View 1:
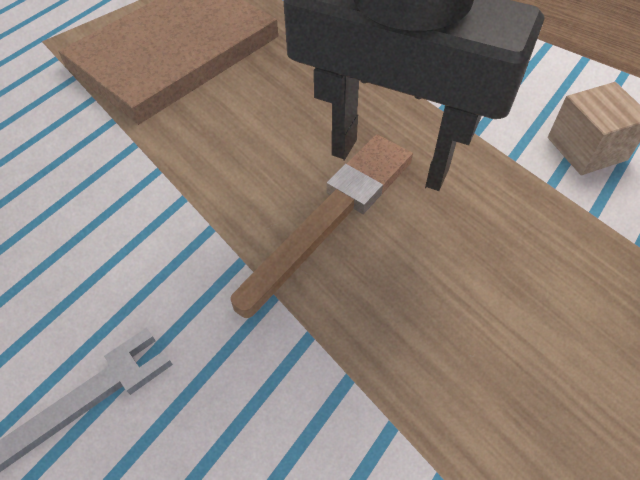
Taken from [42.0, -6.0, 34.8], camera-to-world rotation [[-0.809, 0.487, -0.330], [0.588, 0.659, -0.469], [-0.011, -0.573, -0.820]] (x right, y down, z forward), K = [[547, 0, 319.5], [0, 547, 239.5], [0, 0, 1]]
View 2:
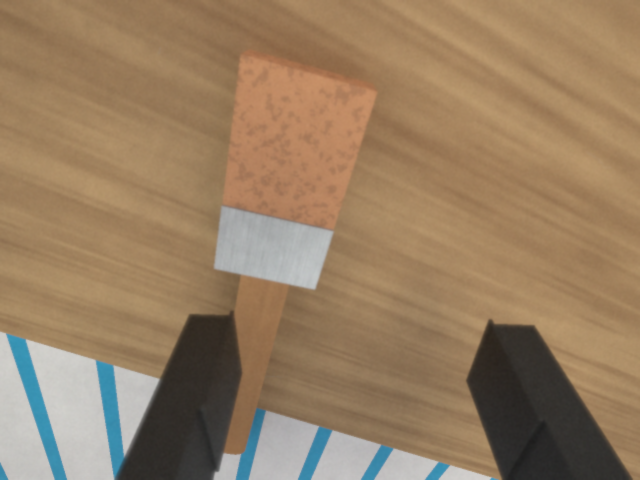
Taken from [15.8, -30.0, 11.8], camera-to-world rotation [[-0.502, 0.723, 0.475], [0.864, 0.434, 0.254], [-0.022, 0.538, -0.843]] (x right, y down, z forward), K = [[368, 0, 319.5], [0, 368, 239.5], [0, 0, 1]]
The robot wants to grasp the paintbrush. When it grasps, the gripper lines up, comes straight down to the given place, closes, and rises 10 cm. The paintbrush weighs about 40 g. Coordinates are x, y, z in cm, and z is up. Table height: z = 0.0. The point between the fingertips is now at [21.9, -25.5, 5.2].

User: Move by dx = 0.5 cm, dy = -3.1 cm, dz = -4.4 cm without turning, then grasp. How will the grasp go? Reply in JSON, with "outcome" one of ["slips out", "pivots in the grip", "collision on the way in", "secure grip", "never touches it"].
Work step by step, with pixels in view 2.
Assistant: Open fingertips: [177, 222] and [356, 228]
Their height above the table: 0.8 cm
Way in: clear.
The fingers overlap it by 0.5 cm from their tips.
Width at the pads: 4.2 cm
Once gripped, the pads press on it head-on.
Weight: about 40 g
Center of mass: [263, 289], 3.2 cm horizontally from the middle of where it's gripped
The pads can hold that.
Answer: {"outcome": "secure grip"}

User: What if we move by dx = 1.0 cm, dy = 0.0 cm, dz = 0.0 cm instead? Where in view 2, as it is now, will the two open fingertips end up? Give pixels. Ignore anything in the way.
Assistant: [223, 365] and [450, 372]

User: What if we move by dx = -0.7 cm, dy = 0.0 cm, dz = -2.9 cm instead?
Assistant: [265, 261] and [461, 267]

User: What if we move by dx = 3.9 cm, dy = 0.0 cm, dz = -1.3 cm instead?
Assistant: [201, 380] and [383, 386]

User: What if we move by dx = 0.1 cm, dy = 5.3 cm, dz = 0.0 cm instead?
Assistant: [401, 409] and [610, 416]

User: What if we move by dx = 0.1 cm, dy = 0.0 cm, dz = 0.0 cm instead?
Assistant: [237, 345] and [474, 352]

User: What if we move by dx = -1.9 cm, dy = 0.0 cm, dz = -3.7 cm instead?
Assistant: [285, 219] and [478, 225]

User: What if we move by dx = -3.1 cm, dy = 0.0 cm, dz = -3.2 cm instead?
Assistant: [303, 197] and [515, 203]

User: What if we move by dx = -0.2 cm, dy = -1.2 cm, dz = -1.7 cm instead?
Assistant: [215, 278] and [428, 285]
